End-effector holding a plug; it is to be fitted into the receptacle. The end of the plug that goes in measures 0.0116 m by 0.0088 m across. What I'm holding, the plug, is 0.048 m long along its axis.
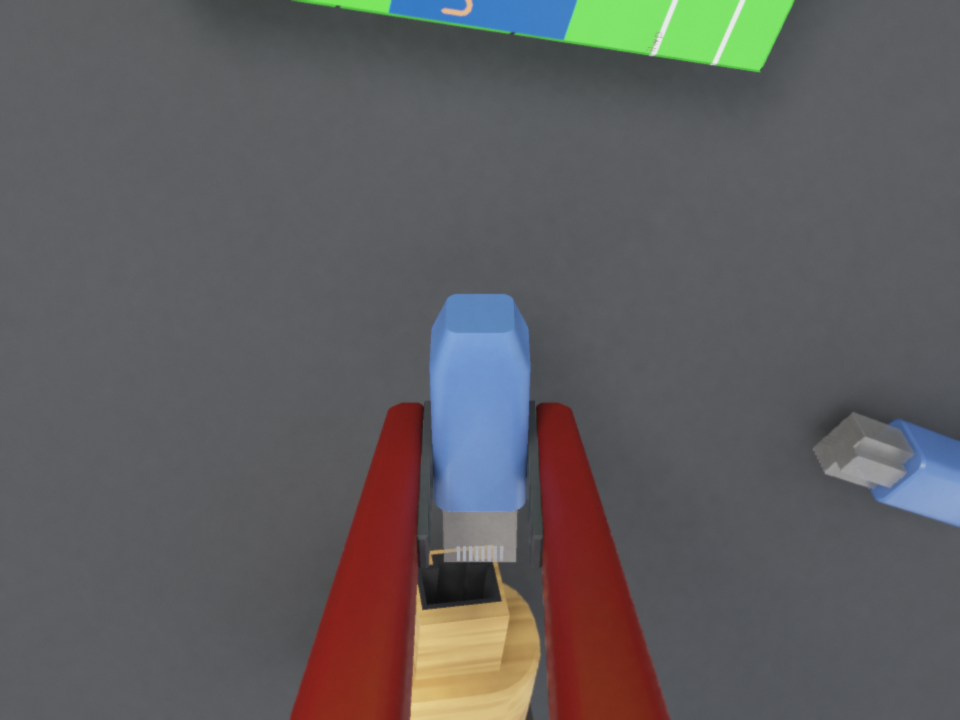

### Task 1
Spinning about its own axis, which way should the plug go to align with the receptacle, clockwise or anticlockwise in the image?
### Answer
It should go anticlockwise.
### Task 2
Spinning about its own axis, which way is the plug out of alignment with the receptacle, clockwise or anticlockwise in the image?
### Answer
It's out clockwise.
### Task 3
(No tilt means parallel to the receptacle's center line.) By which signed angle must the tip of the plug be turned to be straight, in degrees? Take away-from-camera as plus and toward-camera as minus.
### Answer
+6°
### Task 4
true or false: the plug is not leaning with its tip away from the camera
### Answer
true
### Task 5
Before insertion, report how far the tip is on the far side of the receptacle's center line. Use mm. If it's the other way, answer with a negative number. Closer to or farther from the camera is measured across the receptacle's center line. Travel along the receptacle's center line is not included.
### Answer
-4.3
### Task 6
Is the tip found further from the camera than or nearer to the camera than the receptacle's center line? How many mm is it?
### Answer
nearer, 4.3 mm
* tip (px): (480, 547)
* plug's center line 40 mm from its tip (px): (480, 356)
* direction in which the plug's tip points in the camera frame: [0.00, 0.78, 0.62]
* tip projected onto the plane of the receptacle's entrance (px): (471, 606)
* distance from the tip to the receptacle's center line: 5.2 mm
